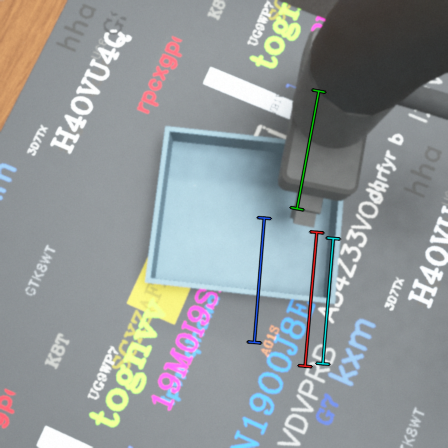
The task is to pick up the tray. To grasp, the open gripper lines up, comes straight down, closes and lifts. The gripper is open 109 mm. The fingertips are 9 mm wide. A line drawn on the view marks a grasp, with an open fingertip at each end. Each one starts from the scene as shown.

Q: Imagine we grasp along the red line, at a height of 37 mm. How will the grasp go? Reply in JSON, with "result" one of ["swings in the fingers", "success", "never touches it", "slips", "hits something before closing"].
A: {"result": "never touches it"}

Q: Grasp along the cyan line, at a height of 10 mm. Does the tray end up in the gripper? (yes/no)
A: no
